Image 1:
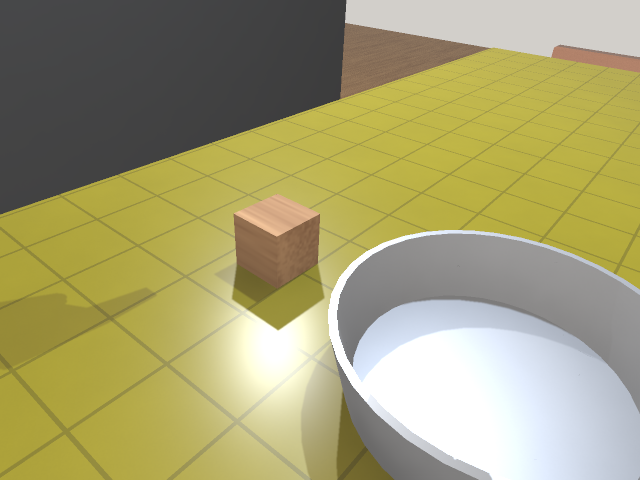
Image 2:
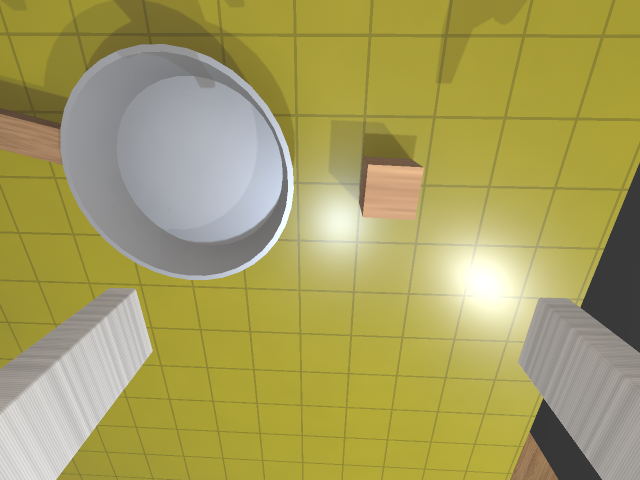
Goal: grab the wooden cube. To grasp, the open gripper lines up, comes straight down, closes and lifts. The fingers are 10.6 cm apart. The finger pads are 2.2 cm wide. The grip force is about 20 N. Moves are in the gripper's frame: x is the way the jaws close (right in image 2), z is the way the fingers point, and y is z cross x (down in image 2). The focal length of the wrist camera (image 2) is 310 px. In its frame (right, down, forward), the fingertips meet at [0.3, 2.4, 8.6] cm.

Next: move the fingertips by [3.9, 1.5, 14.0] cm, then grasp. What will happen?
It's held firmly, and lifts cleanly.

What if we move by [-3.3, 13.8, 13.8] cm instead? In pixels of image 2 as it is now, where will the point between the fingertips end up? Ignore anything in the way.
[292, 351]

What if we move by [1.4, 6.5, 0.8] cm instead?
[366, 452]

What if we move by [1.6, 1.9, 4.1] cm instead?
[369, 300]

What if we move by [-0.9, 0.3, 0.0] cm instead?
[298, 335]
